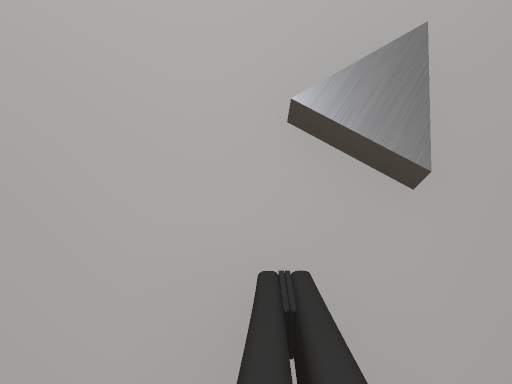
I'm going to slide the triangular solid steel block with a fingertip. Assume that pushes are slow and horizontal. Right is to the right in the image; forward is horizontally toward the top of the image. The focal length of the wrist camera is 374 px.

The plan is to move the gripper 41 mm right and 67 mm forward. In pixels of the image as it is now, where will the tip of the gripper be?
(391, 103)

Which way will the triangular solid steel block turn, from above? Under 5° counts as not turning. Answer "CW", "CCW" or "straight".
CCW

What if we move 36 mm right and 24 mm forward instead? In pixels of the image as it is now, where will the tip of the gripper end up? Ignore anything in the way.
(396, 214)

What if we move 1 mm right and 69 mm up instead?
(345, 204)

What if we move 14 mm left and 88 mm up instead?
(184, 103)

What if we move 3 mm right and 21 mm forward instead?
(290, 223)
